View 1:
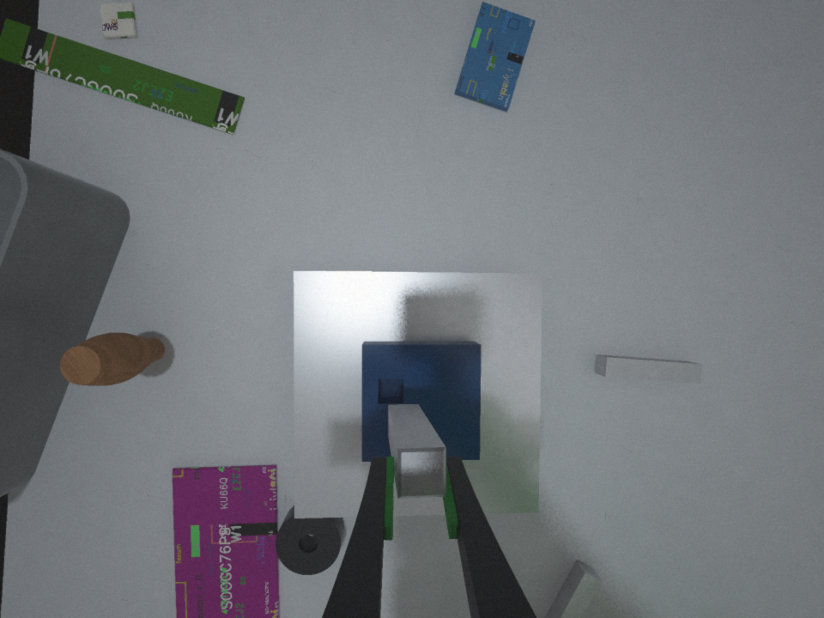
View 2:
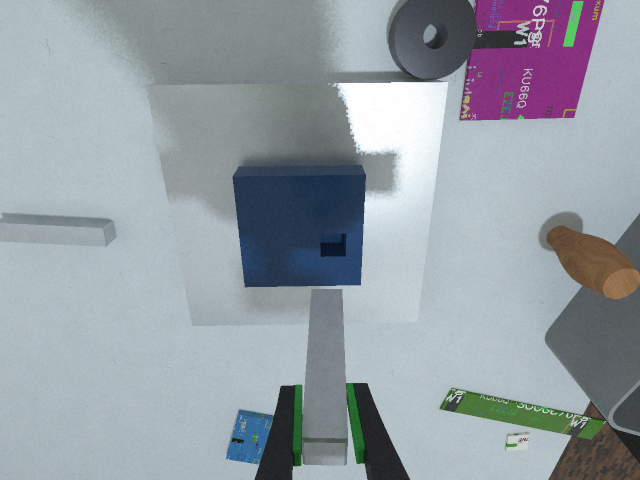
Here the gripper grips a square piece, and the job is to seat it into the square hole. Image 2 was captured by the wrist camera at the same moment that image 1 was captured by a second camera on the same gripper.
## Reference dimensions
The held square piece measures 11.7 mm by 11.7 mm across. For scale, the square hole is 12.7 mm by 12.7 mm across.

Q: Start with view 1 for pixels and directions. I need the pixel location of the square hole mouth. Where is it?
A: (390, 391)
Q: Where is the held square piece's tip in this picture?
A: (403, 419)
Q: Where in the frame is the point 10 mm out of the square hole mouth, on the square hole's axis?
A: (390, 396)
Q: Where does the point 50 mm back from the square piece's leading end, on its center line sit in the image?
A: (417, 460)
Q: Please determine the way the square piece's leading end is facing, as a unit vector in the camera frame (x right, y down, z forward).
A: [-0.10, 0.06, 0.99]
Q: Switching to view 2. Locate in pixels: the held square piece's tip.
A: (326, 299)
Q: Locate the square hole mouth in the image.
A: (333, 245)
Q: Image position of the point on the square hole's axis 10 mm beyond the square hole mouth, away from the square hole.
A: (334, 254)
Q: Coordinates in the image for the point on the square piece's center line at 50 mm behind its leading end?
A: (325, 417)
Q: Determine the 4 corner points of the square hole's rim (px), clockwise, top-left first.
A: (320, 233), (346, 233), (345, 256), (320, 256)
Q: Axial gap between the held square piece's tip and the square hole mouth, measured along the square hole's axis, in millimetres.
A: 46 mm
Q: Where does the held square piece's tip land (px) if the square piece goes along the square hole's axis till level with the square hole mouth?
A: (323, 245)
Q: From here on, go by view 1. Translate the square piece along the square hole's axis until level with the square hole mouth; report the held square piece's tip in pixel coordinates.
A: (400, 391)
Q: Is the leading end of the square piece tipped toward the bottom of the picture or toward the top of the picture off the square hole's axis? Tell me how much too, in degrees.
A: down, 5°
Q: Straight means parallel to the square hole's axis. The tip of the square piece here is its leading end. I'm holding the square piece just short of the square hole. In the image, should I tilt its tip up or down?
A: Up
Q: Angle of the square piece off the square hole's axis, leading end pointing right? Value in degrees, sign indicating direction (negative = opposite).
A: -3
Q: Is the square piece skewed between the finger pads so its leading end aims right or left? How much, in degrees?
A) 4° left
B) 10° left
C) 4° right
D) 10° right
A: A
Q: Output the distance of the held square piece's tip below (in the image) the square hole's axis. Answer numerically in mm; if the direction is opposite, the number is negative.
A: 0
